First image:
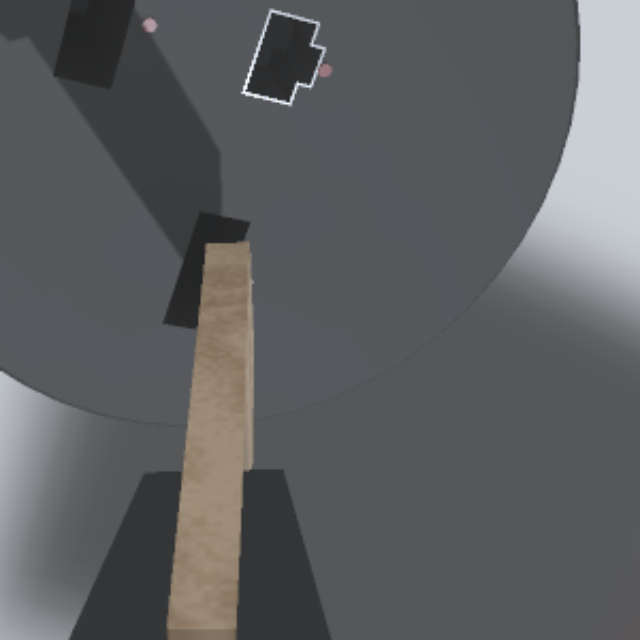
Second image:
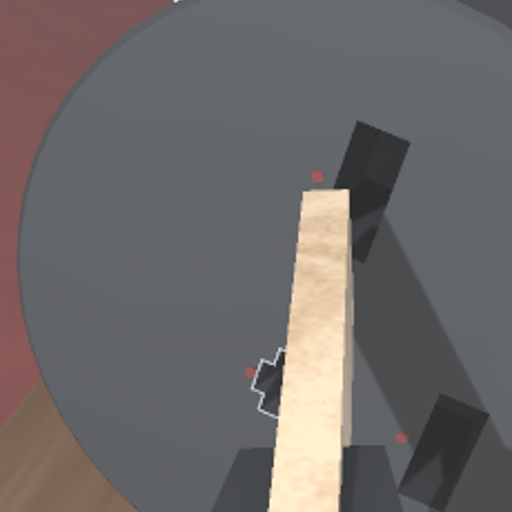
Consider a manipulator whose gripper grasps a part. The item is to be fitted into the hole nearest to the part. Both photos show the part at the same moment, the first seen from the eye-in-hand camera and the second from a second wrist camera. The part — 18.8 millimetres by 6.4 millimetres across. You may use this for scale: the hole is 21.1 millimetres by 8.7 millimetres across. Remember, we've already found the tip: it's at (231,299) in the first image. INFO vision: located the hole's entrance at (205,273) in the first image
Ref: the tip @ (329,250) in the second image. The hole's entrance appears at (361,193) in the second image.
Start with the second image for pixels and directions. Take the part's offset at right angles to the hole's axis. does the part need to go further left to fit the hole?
no
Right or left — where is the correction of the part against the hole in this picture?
Right
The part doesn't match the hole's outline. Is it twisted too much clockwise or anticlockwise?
anticlockwise
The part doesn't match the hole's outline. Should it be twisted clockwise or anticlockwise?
clockwise
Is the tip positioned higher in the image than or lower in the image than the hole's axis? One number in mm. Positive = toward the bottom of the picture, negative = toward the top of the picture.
3.8
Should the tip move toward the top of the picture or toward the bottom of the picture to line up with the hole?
up
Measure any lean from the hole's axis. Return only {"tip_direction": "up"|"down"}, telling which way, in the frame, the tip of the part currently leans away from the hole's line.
{"tip_direction": "up"}
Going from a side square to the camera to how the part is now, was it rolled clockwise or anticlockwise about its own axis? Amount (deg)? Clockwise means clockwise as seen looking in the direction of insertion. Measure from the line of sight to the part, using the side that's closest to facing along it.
6° anticlockwise
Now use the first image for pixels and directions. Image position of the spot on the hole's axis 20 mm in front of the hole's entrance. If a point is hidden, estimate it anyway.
(230,339)
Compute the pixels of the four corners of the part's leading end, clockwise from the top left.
(206,243), (249,241), (254,353), (213,354)
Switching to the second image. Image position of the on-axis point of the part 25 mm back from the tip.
(324,336)
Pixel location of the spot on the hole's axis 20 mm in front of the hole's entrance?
(327,238)
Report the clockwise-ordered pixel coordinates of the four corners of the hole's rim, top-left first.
(357,120), (410,142), (364,263), (314,242)
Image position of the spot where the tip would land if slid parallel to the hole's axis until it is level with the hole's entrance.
(353,216)
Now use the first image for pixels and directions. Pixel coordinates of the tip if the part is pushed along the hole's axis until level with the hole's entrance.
(212,252)
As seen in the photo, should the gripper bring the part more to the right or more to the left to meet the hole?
It should bring it more to the left.
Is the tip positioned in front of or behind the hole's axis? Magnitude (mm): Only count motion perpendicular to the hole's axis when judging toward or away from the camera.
3.2 mm in front
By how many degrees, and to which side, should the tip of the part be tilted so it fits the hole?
11° to the left
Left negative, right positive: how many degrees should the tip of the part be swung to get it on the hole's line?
-11°
